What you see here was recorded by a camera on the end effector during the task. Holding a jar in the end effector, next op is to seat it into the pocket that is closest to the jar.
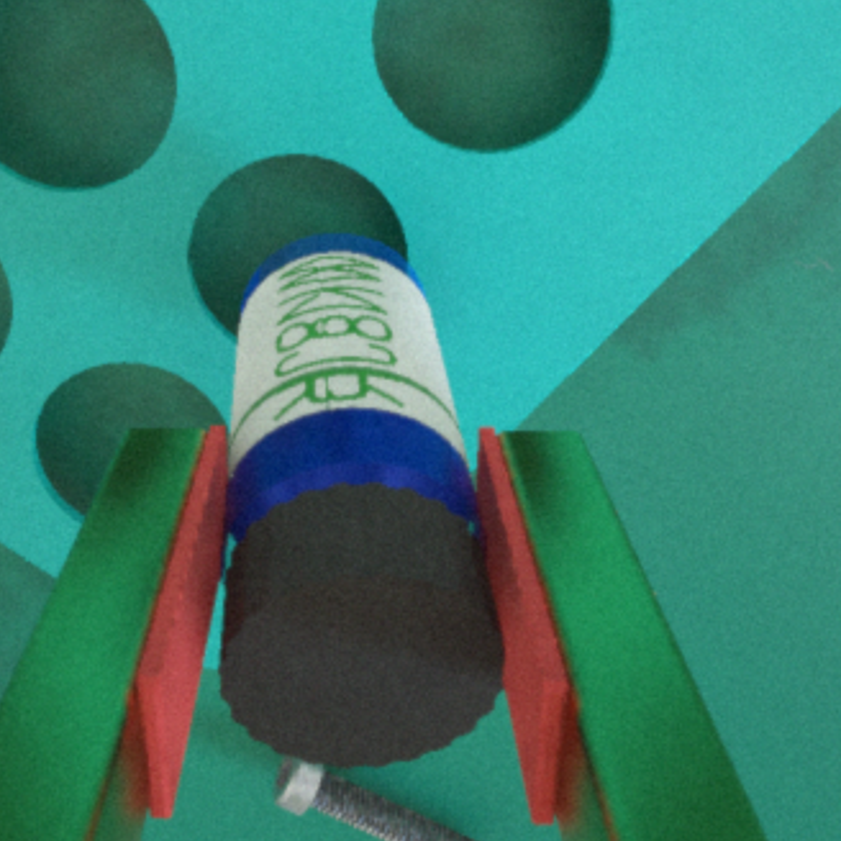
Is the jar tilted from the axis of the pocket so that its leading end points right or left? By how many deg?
left, 4°
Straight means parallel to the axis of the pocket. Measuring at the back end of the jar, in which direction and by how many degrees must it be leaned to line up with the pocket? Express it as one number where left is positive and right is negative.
+4°
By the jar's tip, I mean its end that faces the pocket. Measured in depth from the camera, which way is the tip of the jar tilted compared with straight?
Toward the camera
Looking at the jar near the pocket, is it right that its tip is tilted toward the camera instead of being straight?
Yes
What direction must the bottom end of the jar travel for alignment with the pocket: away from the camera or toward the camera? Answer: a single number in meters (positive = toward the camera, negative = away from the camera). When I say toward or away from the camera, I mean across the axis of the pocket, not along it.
+0.0036
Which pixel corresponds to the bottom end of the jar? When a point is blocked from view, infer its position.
(333, 309)
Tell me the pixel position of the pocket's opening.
(297, 262)
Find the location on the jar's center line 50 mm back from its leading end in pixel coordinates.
(352, 539)
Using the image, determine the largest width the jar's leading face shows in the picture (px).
158 px
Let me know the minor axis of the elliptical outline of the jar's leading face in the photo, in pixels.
135 px
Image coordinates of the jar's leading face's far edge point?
(325, 374)
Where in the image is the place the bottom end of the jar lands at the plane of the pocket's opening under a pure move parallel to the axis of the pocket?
(335, 287)
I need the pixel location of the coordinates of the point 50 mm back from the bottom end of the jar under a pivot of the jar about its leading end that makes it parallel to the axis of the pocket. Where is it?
(325, 480)
